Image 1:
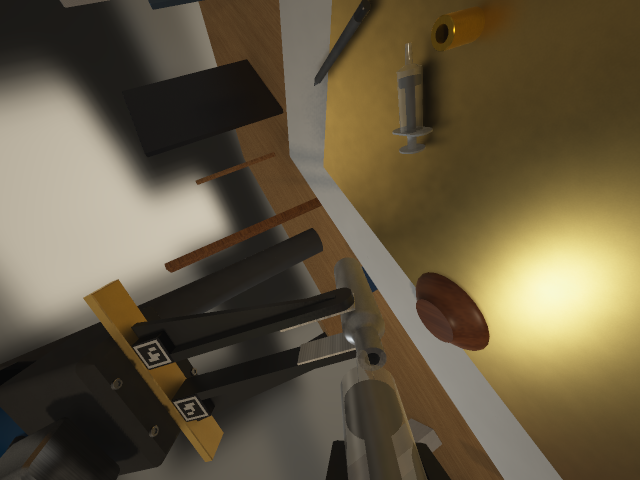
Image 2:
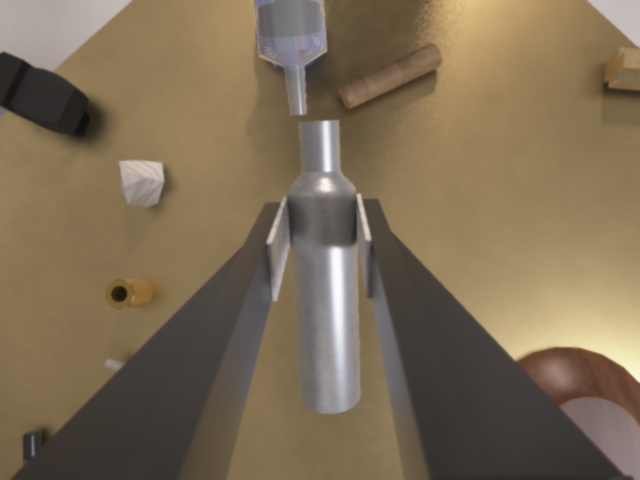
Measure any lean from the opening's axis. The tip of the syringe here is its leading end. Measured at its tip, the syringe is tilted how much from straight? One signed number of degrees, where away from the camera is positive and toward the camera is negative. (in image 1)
+2°

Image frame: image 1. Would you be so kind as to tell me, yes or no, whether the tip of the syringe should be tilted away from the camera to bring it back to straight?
No

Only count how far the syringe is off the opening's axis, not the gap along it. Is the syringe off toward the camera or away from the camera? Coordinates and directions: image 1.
toward the camera

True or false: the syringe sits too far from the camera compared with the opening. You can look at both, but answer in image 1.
False

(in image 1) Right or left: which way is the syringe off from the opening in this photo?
It's off to the left.

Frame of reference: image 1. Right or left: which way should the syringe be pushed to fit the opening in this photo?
It should be pushed to the right.

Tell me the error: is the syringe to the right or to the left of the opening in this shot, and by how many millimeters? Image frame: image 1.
To the left, 4 millimeters
